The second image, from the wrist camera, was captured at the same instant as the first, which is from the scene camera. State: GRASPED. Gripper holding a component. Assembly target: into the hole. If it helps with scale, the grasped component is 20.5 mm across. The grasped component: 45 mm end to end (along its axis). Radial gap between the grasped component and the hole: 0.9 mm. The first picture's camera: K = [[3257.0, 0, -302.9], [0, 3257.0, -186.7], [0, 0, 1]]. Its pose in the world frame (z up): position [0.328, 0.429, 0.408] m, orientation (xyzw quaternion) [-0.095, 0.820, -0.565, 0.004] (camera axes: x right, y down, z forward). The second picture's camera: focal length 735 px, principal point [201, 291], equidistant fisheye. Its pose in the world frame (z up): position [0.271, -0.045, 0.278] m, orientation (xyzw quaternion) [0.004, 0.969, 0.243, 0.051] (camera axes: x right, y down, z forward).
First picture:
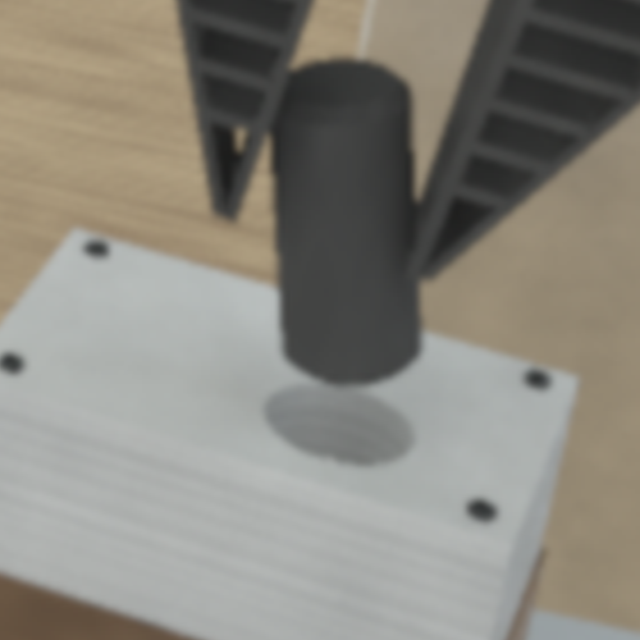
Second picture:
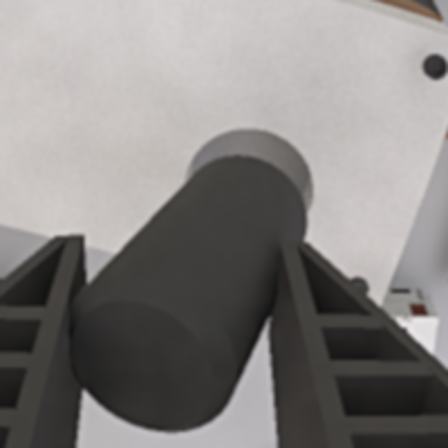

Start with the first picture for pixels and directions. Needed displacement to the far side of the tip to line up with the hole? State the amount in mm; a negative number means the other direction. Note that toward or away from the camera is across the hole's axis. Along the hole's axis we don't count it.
-0.3
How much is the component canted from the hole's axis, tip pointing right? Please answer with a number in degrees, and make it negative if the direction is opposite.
12
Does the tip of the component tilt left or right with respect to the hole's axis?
right
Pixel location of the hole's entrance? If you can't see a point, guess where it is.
[339, 423]
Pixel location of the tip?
[352, 357]
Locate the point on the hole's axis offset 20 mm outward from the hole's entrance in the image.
[362, 305]
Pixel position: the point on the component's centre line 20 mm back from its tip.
[346, 236]
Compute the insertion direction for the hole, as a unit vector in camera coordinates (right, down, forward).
[-0.10, 0.93, 0.36]
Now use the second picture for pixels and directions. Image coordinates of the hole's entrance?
[248, 190]
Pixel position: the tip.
[246, 213]
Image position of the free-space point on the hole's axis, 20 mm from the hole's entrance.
[243, 238]
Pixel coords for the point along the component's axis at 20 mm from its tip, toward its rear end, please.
[208, 268]
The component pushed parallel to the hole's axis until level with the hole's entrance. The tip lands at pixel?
[248, 189]
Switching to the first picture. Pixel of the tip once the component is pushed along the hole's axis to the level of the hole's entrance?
[339, 422]
